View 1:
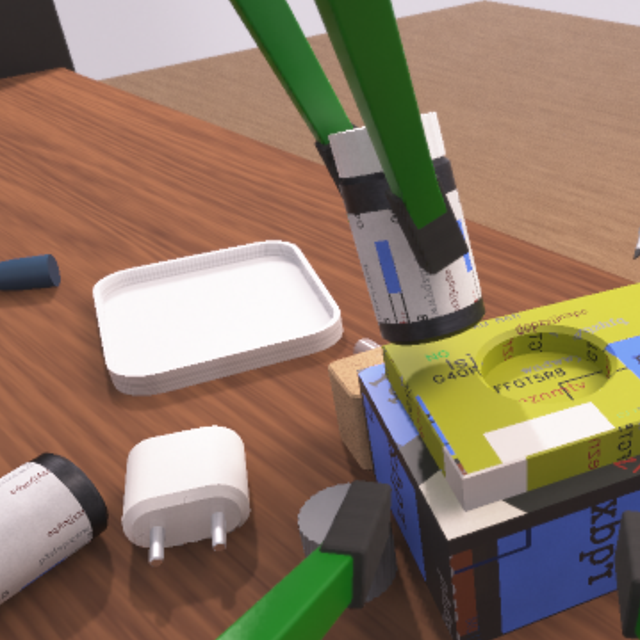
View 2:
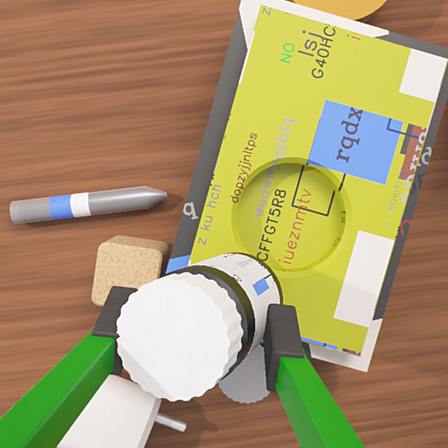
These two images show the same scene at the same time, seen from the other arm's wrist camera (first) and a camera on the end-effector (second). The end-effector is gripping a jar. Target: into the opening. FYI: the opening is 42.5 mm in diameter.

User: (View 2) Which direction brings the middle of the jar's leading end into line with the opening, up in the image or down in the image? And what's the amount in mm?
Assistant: up, 27.8 mm
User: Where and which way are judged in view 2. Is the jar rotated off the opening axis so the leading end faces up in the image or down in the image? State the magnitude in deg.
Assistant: down, 1°
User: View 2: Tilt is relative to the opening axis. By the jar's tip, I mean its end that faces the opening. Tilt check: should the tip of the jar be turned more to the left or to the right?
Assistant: left
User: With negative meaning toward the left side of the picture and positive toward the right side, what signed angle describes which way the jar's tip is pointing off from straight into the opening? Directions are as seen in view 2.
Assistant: +18°
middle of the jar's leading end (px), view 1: (435, 328)
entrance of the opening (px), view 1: (546, 361)
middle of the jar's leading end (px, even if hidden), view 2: (239, 297)
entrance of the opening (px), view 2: (291, 217)
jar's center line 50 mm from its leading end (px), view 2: (189, 328)
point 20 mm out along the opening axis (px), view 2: (299, 221)
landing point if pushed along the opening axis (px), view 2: (237, 290)
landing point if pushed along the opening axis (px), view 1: (438, 366)
